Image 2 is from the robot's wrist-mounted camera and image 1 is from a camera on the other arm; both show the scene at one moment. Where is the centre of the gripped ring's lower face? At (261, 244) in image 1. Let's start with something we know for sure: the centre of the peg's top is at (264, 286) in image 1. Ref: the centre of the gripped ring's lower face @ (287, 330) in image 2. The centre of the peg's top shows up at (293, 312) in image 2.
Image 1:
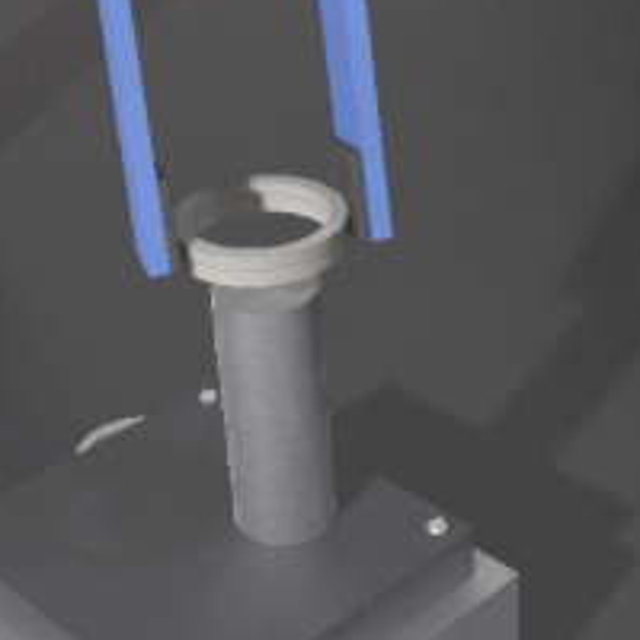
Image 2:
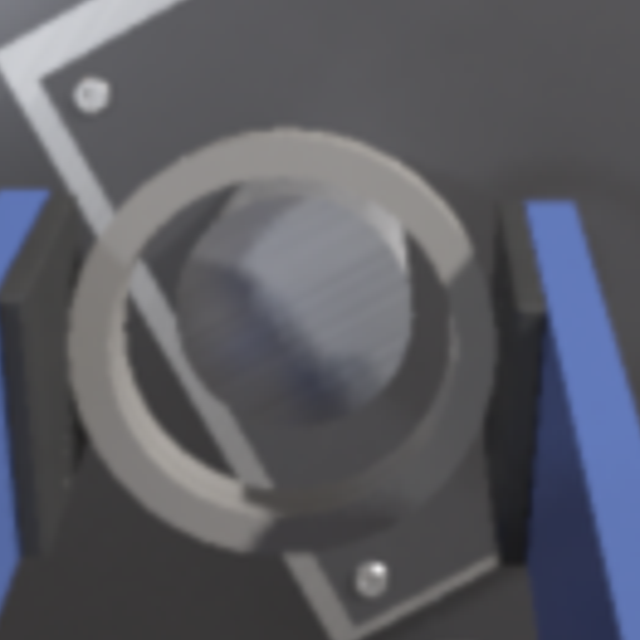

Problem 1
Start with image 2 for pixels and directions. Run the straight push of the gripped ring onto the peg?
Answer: Yes. It's lined up and straight, so slide it straight on.
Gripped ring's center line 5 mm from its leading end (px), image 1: (259, 222)
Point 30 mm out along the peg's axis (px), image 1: (252, 152)
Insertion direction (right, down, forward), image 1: [0.04, 0.86, 0.52]
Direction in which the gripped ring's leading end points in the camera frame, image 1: [0.04, 0.85, 0.52]
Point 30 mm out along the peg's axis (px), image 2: (270, 405)
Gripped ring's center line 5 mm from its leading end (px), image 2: (284, 344)
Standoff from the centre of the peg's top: 10.1 mm
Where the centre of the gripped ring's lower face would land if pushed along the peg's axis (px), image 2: (294, 304)
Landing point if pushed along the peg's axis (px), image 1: (265, 287)
